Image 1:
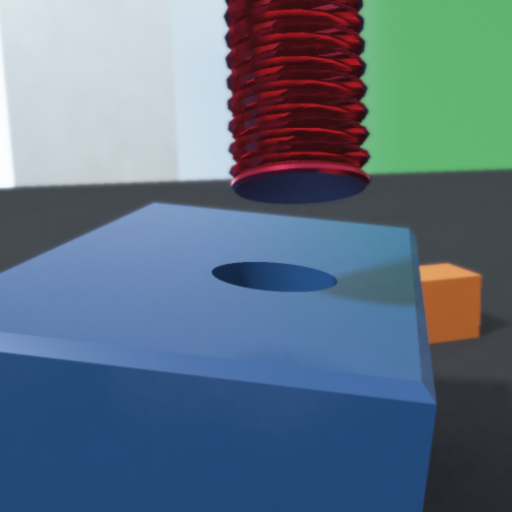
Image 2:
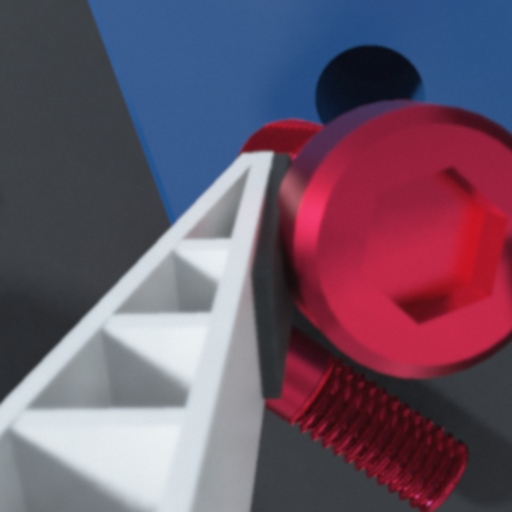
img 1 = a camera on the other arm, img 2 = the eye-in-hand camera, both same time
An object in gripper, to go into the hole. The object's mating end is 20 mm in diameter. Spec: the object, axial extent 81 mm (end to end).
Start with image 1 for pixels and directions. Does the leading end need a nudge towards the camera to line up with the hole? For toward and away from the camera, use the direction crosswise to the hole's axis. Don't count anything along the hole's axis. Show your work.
Image 1: leading end at [300, 189], hole at [274, 275]
Image 2: leading end at [288, 174], hole at [370, 98]
Let g be the gap along the axis, d the offset away from image 1's camera, and s the offset to the right in image 1
s ≈ 2.8 mm
In image 1 it looks 12.2 mm out along the axis: 0.97 g + 0.23 d = 12.2
In image 2 it looks -13.5 mm across the axis (right is positive): 0.9 d + 0.43 s = -13.5
Solving: g = 16.5 mm, d = -16.3 mm
So: No
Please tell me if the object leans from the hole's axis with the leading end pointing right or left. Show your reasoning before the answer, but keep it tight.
Leading end at [300, 189]
20 mm back along its center line: [295, 50]
If it were straight, that would be at [313, 38]
The difference has a component of 17.1 px left
At about 7.33 px/mm, that's 17.1 / 7.33 = 2.3 mm
Its back end leans asin(2.3 / 20) = 7° that way, so its leading end points right
So: Right
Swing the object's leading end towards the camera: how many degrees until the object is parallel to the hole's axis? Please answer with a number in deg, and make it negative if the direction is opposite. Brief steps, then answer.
If it were straight, the object would be seen about 83° from end-on
It's seen about 103° from end-on
Its back end leans 103 - 83 = 20° away from the camera, so its leading end points towards the camera
So: -20
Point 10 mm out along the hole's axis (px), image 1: [279, 214]
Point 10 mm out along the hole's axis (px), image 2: [369, 114]
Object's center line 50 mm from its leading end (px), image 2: [361, 210]
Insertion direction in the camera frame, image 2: [0.05, -0.37, 0.93]
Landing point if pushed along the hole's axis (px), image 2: [295, 143]
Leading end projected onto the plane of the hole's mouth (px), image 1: [291, 303]
